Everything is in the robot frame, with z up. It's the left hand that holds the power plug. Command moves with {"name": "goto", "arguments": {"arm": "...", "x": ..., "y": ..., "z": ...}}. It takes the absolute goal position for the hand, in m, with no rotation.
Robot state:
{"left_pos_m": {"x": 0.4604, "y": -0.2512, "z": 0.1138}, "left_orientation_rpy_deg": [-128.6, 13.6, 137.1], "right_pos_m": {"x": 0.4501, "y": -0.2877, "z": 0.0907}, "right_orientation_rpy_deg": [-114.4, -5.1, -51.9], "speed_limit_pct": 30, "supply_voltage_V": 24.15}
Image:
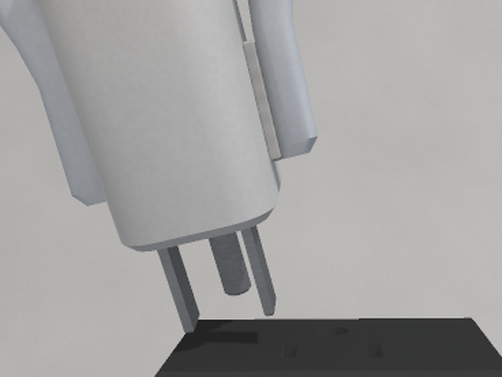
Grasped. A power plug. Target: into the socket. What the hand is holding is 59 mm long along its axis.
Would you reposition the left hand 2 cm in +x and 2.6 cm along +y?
{"name": "goto", "arguments": {"arm": "left", "x": 0.4804, "y": -0.2252, "z": 0.1138}}
